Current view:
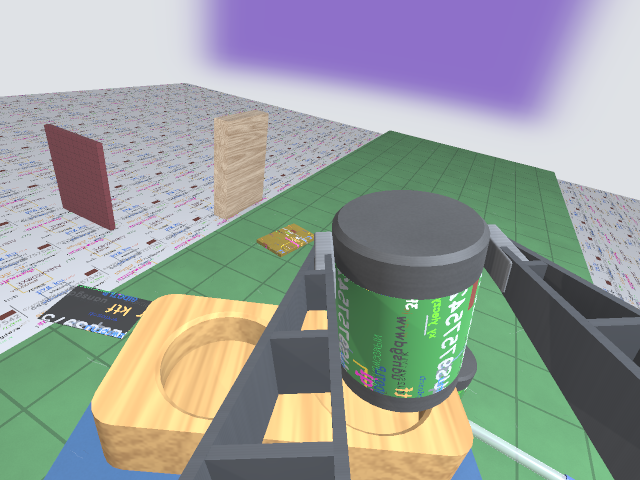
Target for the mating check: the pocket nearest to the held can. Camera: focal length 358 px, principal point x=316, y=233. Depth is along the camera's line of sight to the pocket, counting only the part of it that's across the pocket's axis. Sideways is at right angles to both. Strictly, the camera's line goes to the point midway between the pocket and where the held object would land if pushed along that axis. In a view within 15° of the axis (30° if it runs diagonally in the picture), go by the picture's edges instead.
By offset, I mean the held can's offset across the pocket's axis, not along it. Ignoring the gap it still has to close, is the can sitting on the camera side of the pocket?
Yes
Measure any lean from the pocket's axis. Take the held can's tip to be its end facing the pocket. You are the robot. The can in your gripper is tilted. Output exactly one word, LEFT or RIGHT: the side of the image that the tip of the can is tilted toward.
RIGHT
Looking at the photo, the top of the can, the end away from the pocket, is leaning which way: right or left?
left
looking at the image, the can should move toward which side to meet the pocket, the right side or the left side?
the left side
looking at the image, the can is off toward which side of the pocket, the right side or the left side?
the right side
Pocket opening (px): x=370, y=372
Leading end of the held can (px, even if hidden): x=395, y=360
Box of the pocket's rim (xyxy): [311, 328, 429, 430]
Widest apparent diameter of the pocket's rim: 126 px
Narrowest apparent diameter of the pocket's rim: 94 px
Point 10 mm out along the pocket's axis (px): x=375, y=357
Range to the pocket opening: 18.0 cm
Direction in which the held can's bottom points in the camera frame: [0.05, 0.87, 0.50]
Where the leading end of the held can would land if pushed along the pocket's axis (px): x=387, y=382
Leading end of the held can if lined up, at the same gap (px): x=377, y=350
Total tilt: 11°
